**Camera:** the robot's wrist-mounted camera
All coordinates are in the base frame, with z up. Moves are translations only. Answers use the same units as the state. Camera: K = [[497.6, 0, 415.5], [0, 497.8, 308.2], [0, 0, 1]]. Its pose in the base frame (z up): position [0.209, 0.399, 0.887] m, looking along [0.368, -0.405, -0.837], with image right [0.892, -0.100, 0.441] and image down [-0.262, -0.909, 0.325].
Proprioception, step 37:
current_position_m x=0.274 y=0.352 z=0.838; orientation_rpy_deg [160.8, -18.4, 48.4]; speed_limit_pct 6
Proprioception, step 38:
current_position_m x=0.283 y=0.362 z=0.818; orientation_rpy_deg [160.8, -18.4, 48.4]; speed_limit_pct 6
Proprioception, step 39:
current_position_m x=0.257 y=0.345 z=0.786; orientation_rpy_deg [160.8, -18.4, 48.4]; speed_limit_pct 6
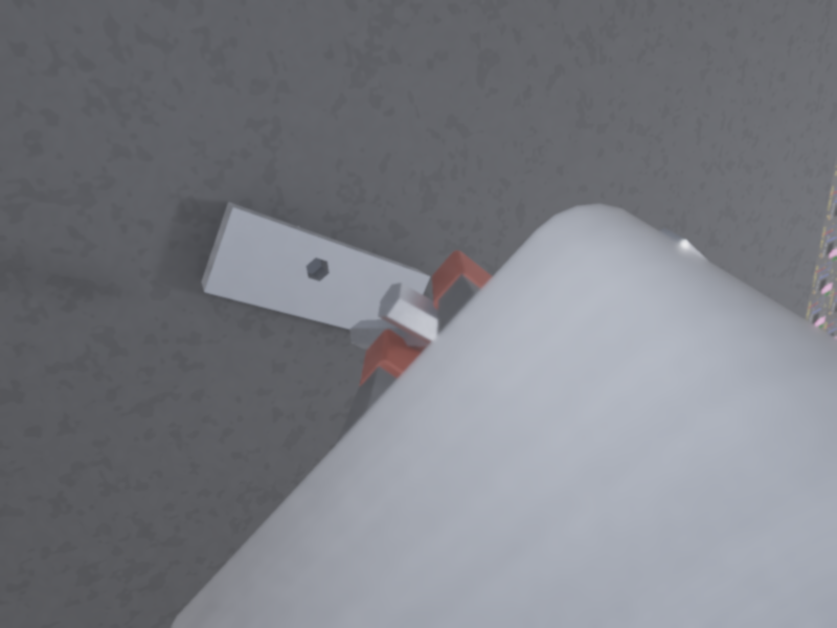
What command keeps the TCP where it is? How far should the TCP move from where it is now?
x=0.000 y=0.000 z=0.000

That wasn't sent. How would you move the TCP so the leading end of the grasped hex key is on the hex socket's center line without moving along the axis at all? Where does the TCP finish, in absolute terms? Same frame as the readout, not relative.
x=0.257 y=0.355 z=0.786
